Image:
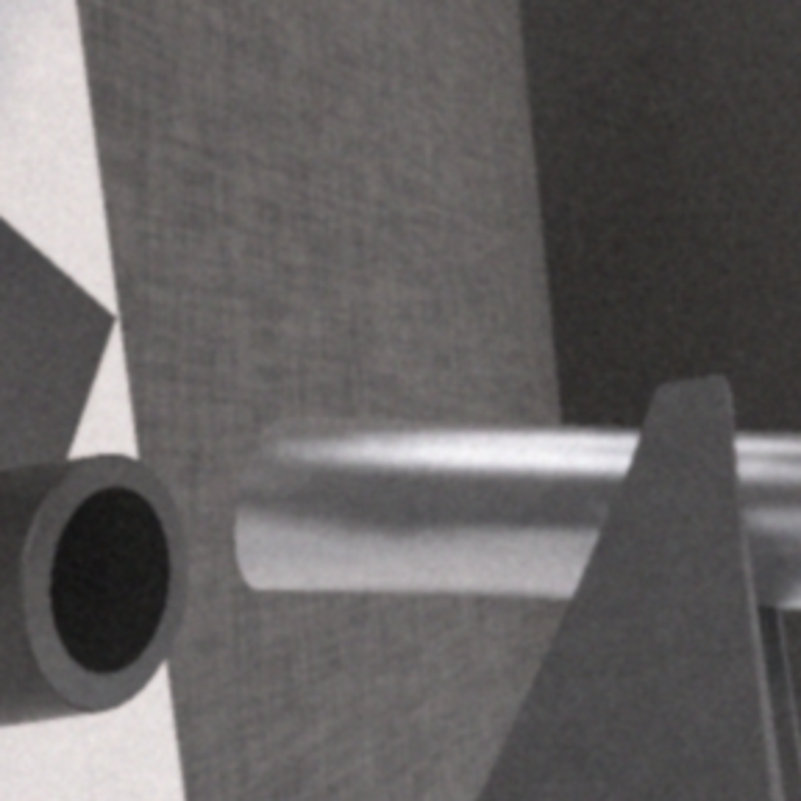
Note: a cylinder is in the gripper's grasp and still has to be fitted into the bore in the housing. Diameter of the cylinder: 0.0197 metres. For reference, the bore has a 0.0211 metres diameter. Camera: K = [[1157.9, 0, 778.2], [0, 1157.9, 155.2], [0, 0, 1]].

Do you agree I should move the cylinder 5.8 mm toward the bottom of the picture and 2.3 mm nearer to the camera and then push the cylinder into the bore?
Not yet. Swing the cylinder's back end 11° toward the top of the picture and 7° nearer to the camera, pivoting on its tip. Then make that move, and slide it straight in.
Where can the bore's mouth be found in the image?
(114, 577)
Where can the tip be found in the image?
(275, 501)
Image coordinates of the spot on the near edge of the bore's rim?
(49, 590)
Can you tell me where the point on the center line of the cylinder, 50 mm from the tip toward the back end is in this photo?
(693, 515)
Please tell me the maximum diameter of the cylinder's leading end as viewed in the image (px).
174 px
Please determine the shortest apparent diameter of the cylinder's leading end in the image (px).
69 px
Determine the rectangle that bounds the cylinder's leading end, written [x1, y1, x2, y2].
[235, 417, 309, 588]
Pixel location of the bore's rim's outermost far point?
(170, 566)
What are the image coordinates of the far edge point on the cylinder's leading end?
(308, 495)
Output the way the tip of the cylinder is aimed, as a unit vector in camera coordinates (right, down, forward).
[-1.00, -0.03, 0.02]
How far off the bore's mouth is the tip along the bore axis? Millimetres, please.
19.0 mm
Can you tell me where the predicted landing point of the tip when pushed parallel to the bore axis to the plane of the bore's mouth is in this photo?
(126, 525)
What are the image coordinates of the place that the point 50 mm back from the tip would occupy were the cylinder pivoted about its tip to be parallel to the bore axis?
(683, 435)
